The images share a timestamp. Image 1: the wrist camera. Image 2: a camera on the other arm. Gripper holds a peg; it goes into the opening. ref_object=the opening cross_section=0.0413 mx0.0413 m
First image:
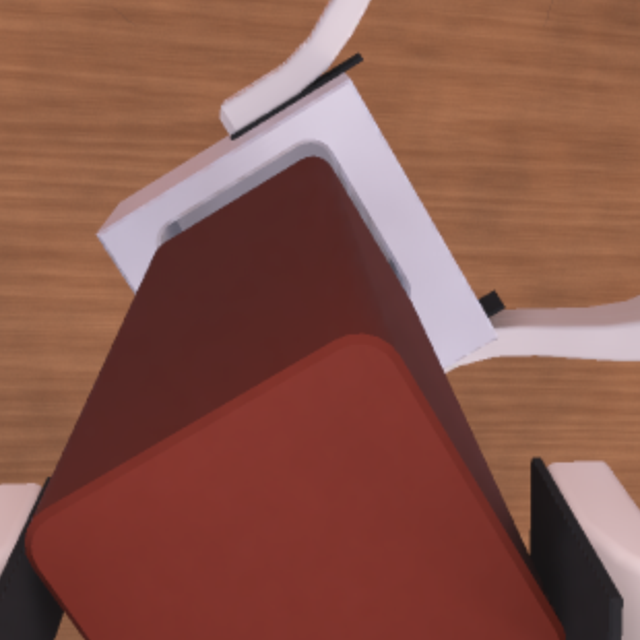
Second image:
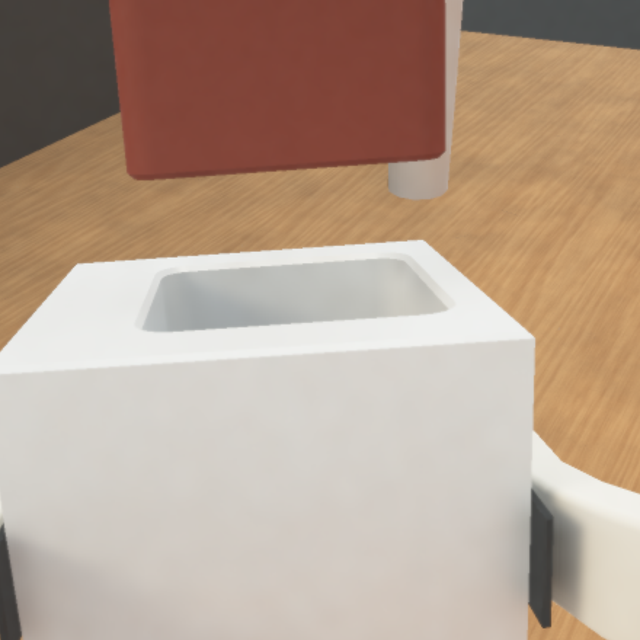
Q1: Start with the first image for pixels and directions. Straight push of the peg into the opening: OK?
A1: Yes. It's lined up and straight, so guide it straight in.
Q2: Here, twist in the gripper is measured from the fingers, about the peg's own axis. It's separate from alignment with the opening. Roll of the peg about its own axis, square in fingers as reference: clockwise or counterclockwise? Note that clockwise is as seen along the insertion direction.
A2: Counterclockwise
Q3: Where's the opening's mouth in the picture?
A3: [284, 267]
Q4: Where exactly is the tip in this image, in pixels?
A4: [284, 287]
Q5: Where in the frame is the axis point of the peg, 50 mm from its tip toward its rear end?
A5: [287, 353]
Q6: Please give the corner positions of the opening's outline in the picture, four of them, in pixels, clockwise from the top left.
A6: [151, 235], [317, 134], [414, 299], [252, 393]
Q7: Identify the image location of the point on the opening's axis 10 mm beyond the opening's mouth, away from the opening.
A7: [284, 277]
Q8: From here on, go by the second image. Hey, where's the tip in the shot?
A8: [280, 157]
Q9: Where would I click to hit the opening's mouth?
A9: [287, 286]
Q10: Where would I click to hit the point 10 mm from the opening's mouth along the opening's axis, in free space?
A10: [284, 220]
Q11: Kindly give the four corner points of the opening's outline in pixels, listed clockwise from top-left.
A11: [162, 268], [401, 251], [456, 310], [137, 332]
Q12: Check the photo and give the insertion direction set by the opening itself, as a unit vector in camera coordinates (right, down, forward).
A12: [0.07, 0.96, 0.29]
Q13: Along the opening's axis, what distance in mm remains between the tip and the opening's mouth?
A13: 19 mm
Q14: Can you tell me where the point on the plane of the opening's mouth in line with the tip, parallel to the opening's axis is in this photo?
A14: [287, 286]
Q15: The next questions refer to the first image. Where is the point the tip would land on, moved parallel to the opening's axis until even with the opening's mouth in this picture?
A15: [284, 268]
